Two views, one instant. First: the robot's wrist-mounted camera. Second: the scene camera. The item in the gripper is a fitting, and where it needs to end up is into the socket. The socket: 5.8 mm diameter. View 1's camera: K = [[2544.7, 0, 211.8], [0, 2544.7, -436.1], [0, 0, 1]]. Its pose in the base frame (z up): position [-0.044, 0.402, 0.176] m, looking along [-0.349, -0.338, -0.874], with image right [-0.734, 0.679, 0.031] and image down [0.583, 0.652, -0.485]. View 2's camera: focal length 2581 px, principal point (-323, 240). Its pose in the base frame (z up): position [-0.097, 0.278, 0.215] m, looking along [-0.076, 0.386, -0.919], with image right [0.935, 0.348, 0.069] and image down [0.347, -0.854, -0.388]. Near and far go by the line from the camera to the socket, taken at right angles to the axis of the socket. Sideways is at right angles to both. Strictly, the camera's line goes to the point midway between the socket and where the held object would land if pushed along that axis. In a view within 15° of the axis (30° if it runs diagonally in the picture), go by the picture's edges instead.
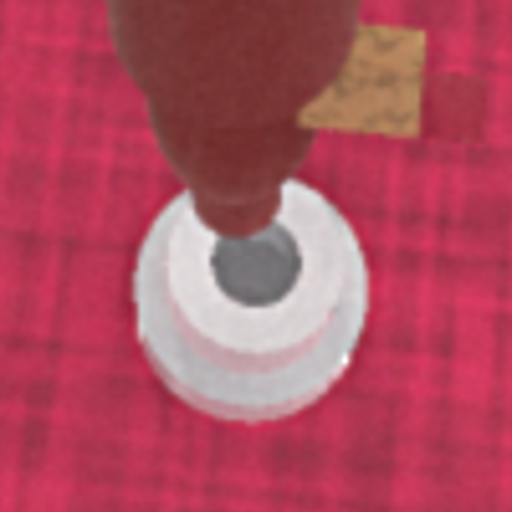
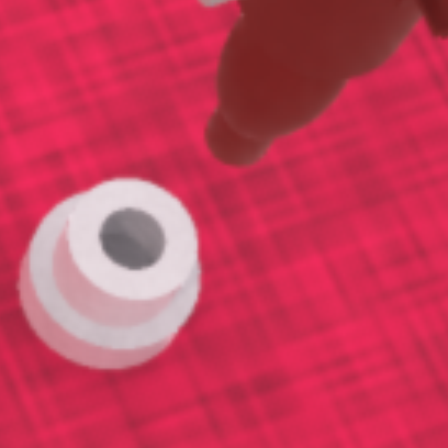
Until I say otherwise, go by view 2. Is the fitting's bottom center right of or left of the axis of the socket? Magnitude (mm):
right, 2.9 mm
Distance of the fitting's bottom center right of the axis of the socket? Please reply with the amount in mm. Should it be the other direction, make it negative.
+2.9
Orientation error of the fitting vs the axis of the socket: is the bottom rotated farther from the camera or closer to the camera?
farther
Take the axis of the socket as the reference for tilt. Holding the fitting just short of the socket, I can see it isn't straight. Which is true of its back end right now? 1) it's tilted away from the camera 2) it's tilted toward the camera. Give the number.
2
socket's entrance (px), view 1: (256, 261)
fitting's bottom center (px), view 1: (236, 195)
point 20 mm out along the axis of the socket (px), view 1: (272, 175)
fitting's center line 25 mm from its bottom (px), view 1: (233, 17)
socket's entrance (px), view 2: (132, 238)
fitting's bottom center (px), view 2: (236, 137)
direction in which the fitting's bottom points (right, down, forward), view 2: [-0.03, 0.32, 0.95]
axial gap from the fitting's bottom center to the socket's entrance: 23.0 mm
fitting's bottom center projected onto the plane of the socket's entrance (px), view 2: (164, 250)
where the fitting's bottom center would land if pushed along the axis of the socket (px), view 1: (222, 292)
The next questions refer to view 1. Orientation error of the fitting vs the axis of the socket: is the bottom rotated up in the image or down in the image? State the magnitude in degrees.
down, 4 degrees
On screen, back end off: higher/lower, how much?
Higher, 4°
